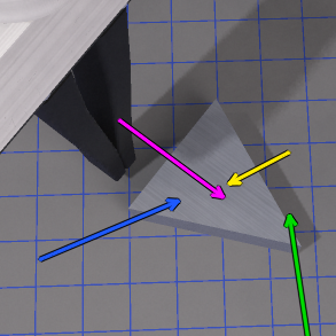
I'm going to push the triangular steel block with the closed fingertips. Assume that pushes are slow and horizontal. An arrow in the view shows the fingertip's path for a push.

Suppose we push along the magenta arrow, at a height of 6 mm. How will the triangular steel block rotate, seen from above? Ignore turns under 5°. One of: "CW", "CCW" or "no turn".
no turn
